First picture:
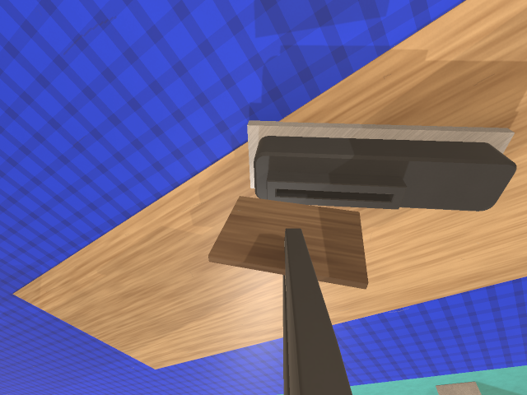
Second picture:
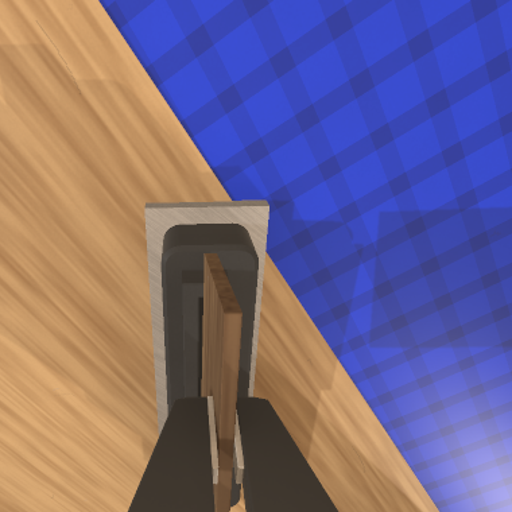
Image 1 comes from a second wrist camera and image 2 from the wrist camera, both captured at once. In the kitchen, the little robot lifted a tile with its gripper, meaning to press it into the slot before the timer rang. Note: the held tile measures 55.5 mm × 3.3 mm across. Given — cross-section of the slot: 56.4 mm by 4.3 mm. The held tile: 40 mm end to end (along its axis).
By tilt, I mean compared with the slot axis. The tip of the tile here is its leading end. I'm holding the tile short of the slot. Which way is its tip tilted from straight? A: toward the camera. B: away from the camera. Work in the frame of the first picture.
B
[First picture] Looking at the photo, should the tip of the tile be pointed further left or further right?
It should be pointed further left.
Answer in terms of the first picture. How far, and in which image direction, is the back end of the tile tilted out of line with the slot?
6° to the left
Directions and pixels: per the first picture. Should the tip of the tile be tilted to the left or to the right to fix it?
The tip should be tilted to the left.
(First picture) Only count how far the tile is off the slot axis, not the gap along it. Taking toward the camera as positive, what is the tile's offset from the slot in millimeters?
3.2 mm
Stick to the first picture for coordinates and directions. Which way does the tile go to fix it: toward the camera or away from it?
Away from the camera, 3.2 mm.
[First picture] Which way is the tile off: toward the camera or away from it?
Toward the camera, 3.2 mm.
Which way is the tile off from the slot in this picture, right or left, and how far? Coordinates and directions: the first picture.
Left, 17.4 mm
